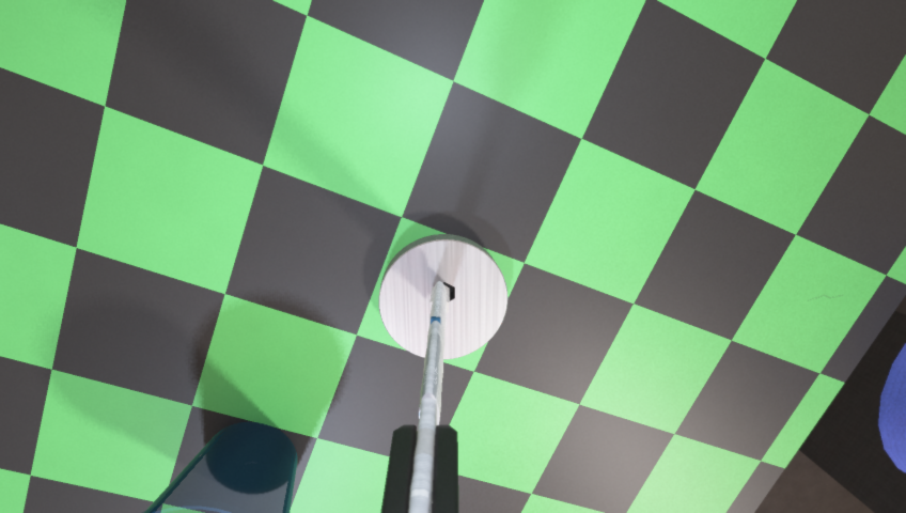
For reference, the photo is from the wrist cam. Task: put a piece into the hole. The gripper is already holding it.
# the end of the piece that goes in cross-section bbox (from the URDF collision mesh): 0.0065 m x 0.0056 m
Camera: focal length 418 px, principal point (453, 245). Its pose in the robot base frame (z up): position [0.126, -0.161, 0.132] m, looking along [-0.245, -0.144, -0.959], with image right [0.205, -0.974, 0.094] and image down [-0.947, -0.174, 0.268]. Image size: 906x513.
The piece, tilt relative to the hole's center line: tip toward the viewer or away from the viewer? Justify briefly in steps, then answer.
Tip at (440, 291)
50 mm back along its center line: (429, 412)
If it were straight, that would be at (456, 383)
The difference has a component of 25.4 px away from the viewer
At about 4.17 px/mm, that's 25.4 / 4.17 = 6.1 mm
Its rear end leans asin(6.1 / 50) = 7° that way, so its tip points toward the viewer
Final answer: Toward
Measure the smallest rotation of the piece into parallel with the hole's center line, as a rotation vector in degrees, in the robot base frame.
[5, 9, 0]
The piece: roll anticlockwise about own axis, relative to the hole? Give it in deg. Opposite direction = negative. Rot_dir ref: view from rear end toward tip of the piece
-1
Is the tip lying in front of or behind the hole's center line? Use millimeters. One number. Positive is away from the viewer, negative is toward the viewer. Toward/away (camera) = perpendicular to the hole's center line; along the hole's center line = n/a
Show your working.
Tip at (440, 291), hole at (444, 293)
Gap along the axis ≈ 0.6 mm
Pushed straight in, it lands at (440, 291)
Its miss has a component of 2.8 px toward the viewer
Scale that way ≈ 2.9 px/mm
Offset = 2.8 / 2.9 = 1.0 mm
Final answer: -1.0
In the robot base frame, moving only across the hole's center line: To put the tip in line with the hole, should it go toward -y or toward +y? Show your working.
Move to the right ≈ 1.1 mm, along [0.36, -0.93, 0.00]
Move away from the viewer ≈ 1.0 mm, along [-0.93, -0.36, 0.00]
y: 1.1 × -0.93 + 1.0 × -0.36 = -1.4 mm
Final answer: -y
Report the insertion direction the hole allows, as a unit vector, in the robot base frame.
[0.00, 0.00, -1.00]
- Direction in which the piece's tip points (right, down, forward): [0.02, -0.40, 0.91]
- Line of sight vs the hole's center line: 22 deg
